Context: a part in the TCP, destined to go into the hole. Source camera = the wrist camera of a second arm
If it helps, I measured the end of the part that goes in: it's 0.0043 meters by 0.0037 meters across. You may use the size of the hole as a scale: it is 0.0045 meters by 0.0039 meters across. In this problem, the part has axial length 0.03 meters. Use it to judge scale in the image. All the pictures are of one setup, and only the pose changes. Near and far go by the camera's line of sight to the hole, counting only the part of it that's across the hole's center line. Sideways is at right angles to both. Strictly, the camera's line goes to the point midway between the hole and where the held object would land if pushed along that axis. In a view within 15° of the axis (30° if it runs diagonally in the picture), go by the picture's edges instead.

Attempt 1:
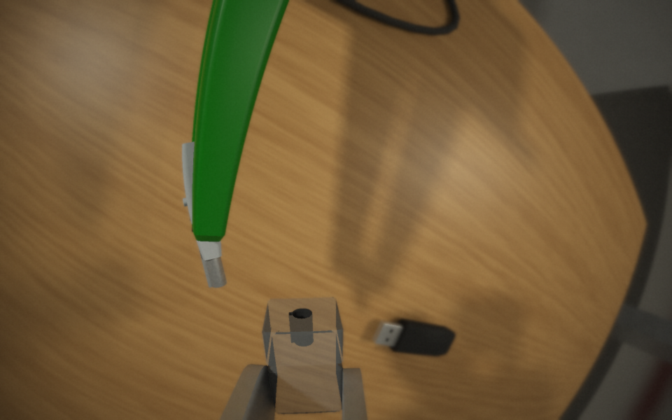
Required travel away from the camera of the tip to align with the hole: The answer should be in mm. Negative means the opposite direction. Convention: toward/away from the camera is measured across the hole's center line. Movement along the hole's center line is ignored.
-11.9
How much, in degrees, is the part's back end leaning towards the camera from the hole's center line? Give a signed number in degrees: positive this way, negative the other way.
-2
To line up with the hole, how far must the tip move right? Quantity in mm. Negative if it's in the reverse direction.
16.2
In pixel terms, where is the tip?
[219, 284]

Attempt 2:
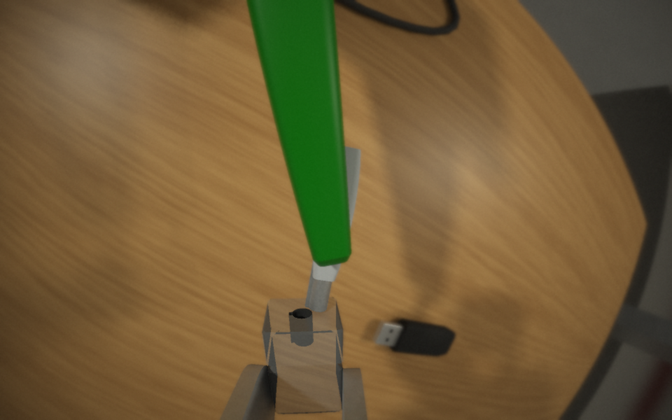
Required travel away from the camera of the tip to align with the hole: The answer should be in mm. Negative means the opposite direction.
-1.0
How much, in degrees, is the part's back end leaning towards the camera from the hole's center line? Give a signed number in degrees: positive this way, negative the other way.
-3
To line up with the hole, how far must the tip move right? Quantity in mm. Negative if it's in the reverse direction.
-2.9
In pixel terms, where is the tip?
[317, 307]

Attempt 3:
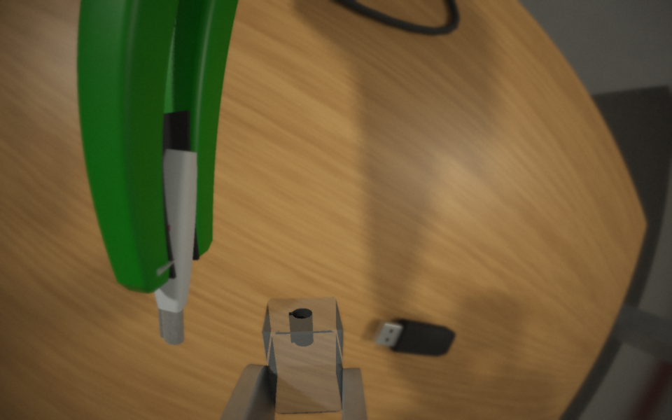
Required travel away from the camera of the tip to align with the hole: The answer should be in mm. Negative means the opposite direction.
4.3
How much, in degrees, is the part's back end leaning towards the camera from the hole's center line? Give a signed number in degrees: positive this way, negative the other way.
-1
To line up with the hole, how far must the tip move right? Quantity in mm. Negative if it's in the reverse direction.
23.8
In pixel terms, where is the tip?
[174, 339]

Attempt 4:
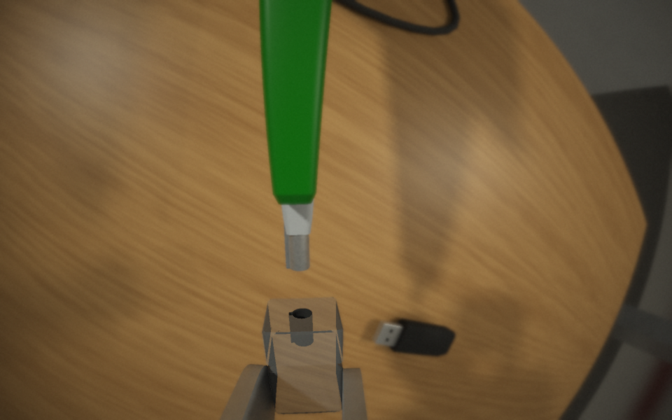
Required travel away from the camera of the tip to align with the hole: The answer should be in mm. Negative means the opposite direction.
0.0
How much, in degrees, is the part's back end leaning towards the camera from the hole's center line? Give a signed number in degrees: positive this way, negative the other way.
0
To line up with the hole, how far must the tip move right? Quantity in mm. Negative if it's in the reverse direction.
0.0
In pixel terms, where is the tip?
[299, 267]

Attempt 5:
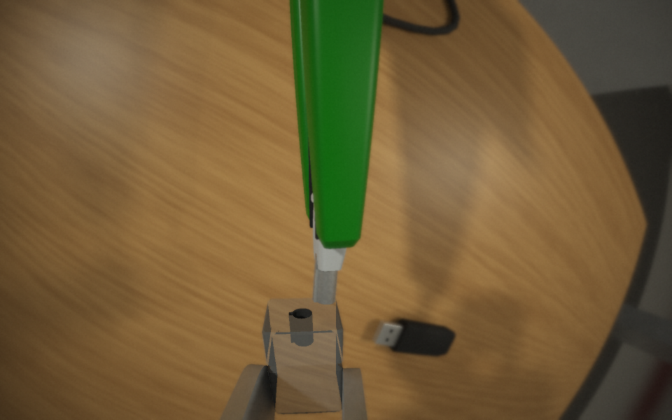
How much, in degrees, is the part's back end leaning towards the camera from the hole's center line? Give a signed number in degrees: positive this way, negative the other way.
-5
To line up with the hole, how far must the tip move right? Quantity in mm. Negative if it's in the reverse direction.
-4.5
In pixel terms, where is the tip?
[325, 300]

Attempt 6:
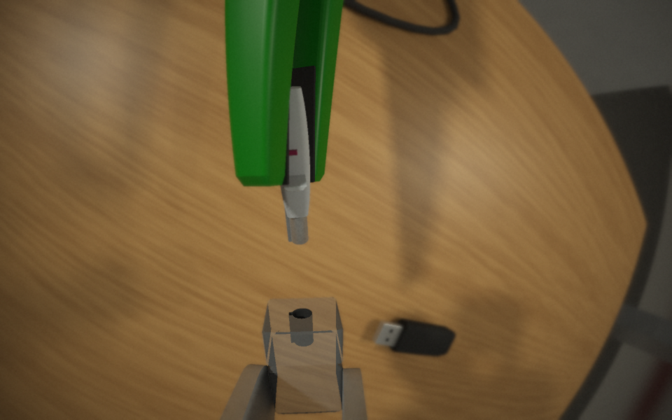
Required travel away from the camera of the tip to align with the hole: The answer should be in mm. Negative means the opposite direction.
-10.0
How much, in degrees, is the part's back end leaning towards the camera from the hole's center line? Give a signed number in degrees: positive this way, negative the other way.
18
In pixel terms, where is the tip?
[300, 239]

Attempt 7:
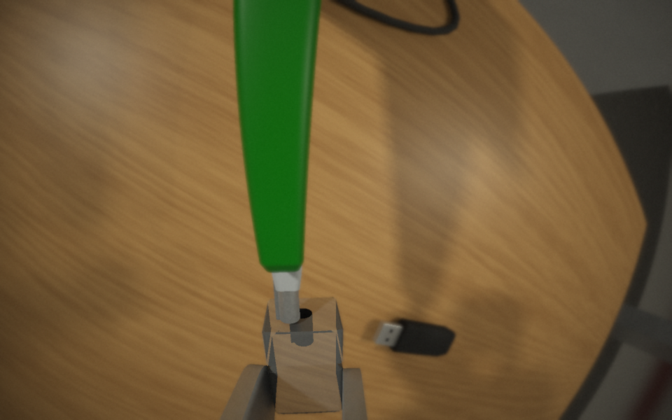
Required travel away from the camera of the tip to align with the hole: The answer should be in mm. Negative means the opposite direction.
3.0
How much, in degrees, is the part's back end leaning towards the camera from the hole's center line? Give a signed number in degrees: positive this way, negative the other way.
0
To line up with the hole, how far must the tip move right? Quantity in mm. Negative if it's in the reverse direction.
2.3
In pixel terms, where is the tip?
[289, 318]

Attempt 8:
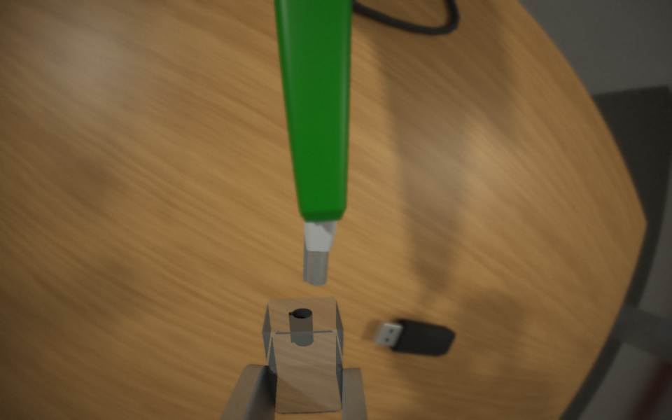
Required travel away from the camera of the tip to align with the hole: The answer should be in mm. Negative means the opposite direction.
1.4
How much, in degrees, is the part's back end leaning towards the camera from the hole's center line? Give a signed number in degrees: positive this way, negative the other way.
5
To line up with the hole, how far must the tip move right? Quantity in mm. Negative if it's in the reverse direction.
-2.9
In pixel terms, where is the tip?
[316, 280]
